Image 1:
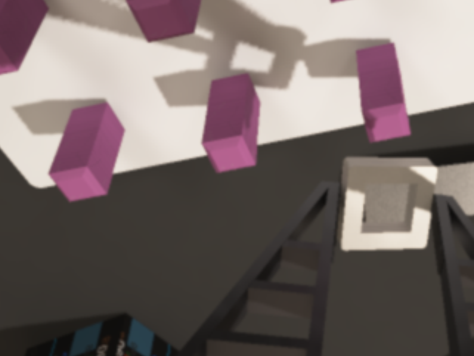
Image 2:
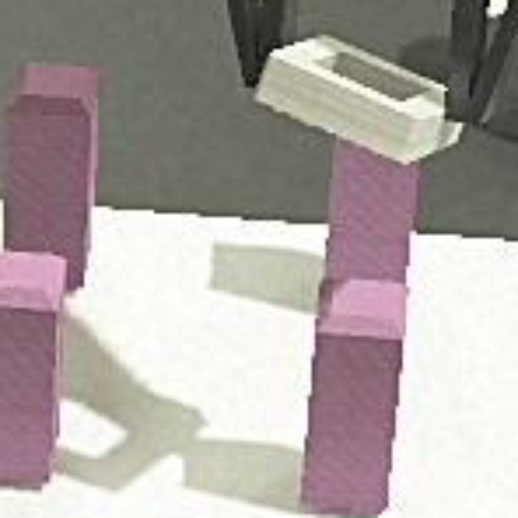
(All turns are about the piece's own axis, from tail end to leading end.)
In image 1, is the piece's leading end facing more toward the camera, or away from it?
Away
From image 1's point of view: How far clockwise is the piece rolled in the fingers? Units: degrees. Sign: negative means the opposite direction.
-1
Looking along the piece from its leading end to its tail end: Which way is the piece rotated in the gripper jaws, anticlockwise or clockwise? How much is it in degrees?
Clockwise, 1°
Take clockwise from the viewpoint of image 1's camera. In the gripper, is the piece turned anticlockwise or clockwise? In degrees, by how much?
Anticlockwise, 1°
